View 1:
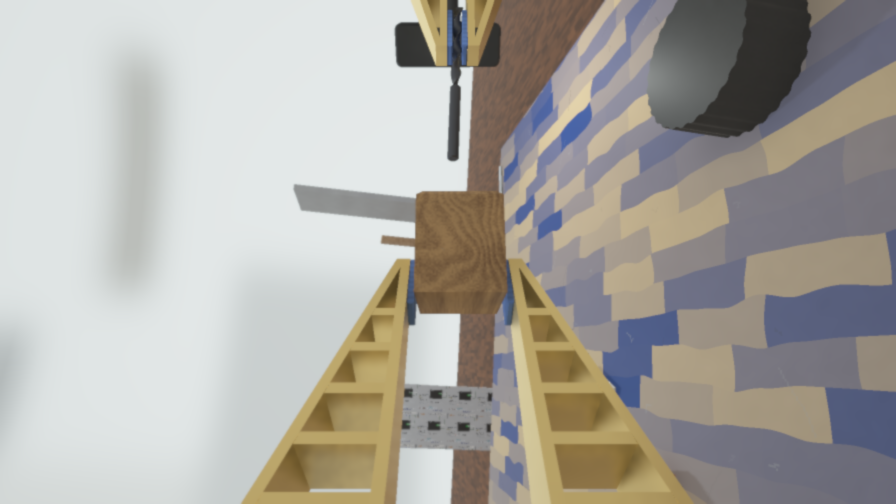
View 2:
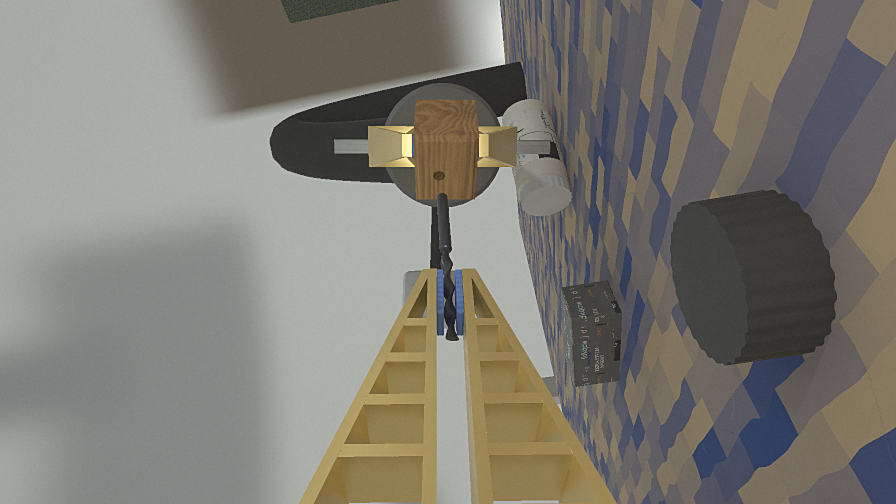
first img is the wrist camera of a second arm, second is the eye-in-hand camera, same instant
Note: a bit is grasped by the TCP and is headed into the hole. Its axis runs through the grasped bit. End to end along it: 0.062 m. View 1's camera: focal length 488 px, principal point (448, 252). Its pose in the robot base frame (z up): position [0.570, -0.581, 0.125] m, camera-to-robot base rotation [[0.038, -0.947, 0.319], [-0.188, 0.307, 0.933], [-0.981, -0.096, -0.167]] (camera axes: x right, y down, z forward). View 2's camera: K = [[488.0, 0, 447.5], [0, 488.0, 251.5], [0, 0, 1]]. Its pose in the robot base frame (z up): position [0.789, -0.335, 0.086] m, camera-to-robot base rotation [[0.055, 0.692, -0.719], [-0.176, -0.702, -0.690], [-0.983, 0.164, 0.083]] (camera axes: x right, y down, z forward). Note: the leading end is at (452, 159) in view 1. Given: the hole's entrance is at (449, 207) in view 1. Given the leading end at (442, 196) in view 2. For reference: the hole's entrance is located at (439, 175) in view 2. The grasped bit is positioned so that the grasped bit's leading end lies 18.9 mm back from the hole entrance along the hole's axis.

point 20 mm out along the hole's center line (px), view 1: (449, 149)
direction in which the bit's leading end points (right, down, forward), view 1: [-0.04, 0.95, -0.32]
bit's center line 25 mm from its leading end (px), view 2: (445, 243)
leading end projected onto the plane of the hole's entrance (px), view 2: (441, 166)
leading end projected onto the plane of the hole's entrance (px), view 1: (453, 212)
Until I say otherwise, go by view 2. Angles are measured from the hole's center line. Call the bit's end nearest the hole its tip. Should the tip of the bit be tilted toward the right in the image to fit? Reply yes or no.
yes
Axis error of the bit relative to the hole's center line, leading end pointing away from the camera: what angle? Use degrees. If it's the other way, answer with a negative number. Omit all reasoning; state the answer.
0
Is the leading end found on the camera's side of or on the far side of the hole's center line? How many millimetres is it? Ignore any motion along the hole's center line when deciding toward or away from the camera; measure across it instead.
4.4 mm to the camera's side
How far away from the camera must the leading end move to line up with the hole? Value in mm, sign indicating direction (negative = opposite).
4.4
